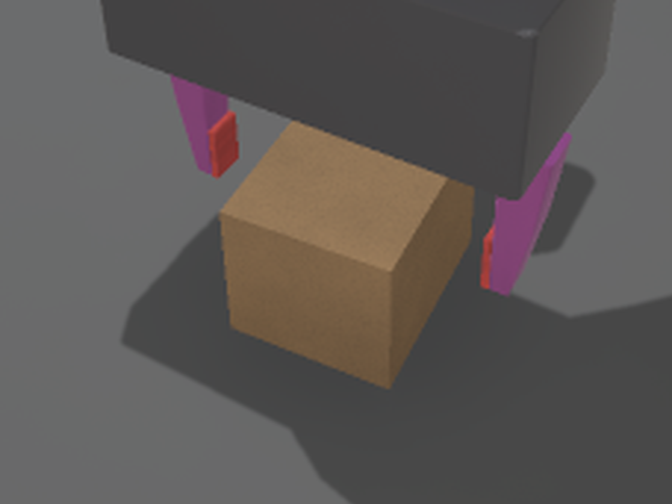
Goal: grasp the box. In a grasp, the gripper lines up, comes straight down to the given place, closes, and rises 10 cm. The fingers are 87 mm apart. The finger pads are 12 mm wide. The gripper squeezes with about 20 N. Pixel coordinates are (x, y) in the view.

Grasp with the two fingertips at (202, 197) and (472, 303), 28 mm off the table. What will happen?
It's held firmly, and lifts cleanly.
